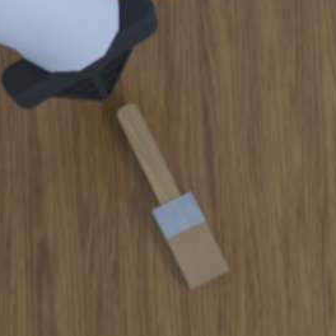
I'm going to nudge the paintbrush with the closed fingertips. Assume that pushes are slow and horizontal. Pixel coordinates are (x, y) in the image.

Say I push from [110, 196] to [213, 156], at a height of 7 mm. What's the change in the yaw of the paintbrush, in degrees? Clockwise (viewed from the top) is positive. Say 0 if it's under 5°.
43

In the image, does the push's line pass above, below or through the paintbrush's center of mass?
Above it

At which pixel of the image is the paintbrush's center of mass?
[173, 204]

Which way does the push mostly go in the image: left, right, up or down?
right
